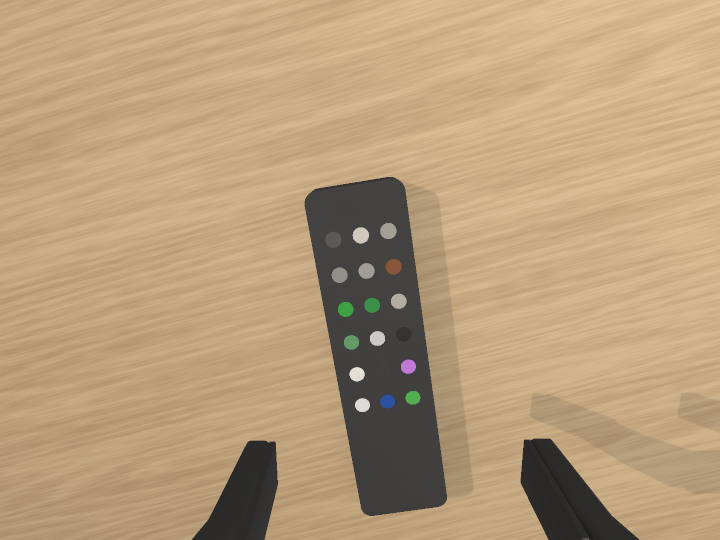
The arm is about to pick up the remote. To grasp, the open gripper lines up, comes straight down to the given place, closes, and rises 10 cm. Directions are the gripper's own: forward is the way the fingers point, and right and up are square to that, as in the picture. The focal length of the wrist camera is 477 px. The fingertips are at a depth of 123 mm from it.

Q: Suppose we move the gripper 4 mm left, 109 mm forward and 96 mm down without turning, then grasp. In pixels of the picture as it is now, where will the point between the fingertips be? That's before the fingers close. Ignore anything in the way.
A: [372, 491]

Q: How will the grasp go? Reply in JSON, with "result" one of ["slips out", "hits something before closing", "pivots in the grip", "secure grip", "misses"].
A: {"result": "hits something before closing"}
